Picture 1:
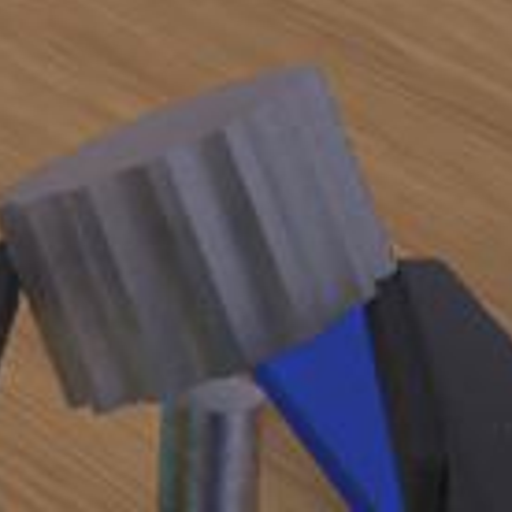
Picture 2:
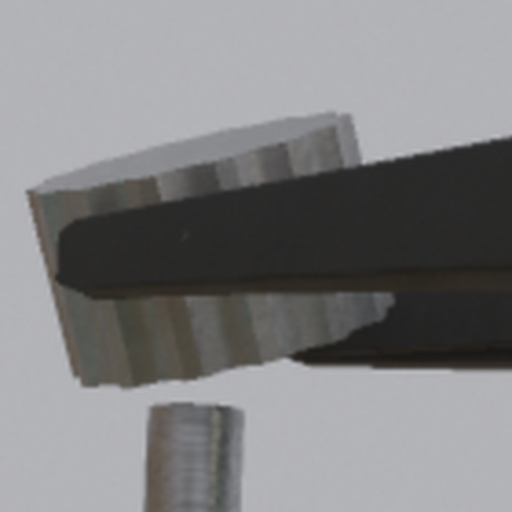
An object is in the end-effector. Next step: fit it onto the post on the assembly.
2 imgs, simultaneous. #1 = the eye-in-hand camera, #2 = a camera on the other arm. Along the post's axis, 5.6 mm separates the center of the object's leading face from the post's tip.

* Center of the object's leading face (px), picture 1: [233, 327]
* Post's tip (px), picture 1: [213, 393]
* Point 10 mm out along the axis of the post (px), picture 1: [220, 256]
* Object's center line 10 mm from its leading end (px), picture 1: [182, 197]
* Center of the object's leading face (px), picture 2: [233, 339]
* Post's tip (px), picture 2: [196, 409]
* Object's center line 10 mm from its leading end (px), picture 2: [203, 216]
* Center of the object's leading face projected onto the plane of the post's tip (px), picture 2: [230, 410]
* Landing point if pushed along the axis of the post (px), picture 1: [229, 405]

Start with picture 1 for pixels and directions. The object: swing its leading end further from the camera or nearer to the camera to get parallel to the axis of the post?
Further

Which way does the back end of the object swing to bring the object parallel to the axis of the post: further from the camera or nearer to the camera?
Nearer

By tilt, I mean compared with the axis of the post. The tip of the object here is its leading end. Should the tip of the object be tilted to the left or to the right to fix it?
The tip should be tilted to the left.

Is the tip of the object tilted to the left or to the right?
The tip is tilted to the right.

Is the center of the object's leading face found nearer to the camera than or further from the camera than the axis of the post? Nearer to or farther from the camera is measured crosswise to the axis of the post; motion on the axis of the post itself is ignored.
Nearer
